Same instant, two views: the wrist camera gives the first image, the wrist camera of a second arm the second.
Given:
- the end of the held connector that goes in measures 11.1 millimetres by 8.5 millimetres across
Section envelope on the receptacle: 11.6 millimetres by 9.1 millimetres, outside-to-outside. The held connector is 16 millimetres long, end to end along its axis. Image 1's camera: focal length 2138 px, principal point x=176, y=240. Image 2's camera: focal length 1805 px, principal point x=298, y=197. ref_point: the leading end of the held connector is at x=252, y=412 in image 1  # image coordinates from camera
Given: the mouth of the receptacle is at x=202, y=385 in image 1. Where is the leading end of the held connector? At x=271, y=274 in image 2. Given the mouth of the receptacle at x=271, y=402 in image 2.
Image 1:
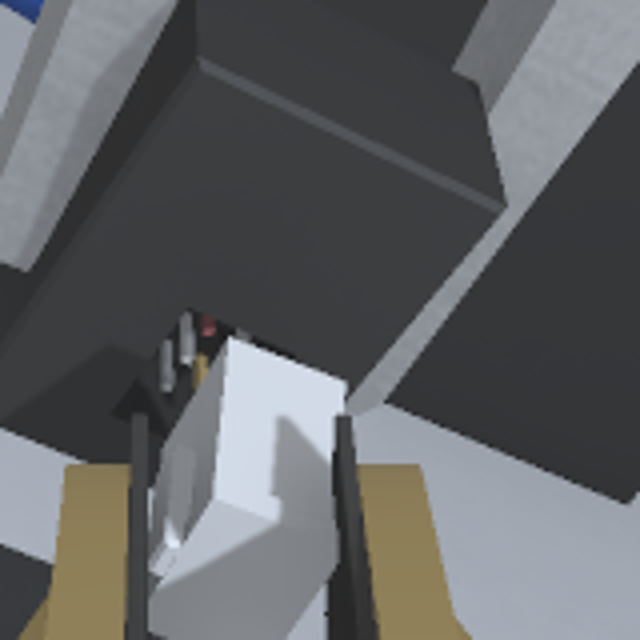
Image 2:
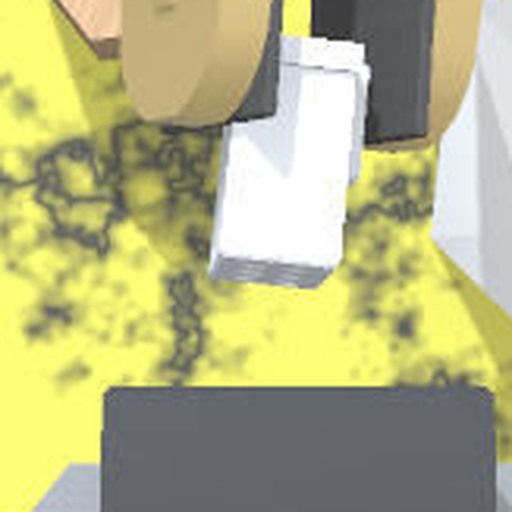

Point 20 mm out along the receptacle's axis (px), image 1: x=211, y=587
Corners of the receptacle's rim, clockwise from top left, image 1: x=189, y=307, x=297, y=355, x=215, y=459, x=109, y=415
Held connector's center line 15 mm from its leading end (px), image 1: x=239, y=572
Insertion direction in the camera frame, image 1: [-0.02, -0.60, 0.80]
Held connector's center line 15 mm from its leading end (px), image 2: x=289, y=77
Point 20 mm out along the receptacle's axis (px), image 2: x=271, y=143
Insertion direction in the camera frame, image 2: [0.00, 0.99, -0.16]
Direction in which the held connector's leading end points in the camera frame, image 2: [-0.09, 0.97, -0.20]
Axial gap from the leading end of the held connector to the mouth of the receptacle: 9.1 mm
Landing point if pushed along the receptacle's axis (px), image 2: x=270, y=398
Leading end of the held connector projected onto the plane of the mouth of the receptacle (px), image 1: x=246, y=326

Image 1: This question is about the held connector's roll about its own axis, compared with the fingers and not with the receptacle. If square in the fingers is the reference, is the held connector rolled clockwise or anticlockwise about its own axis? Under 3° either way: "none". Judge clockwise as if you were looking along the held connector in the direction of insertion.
Clockwise

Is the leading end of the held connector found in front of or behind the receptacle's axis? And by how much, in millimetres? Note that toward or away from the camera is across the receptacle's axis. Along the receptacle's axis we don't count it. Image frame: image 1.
In front, 5.3 mm

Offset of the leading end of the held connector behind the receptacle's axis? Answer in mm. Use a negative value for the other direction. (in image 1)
-5.3

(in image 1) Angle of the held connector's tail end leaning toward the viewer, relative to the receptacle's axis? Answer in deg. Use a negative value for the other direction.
+1

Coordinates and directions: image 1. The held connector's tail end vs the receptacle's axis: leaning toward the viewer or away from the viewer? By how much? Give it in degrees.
Toward, 1°

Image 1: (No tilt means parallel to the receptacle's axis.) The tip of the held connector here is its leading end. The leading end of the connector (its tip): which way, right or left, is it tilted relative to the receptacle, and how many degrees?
Right, 6°

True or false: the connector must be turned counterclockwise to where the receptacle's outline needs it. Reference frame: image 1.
False

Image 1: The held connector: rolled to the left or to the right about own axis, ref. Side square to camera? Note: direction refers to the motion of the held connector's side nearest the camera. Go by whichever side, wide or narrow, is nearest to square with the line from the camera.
Right

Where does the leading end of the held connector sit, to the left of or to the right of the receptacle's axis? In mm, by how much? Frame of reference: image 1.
Right, 3.4 mm

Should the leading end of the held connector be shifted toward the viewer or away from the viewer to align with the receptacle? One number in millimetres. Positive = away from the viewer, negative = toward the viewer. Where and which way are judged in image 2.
+6.3
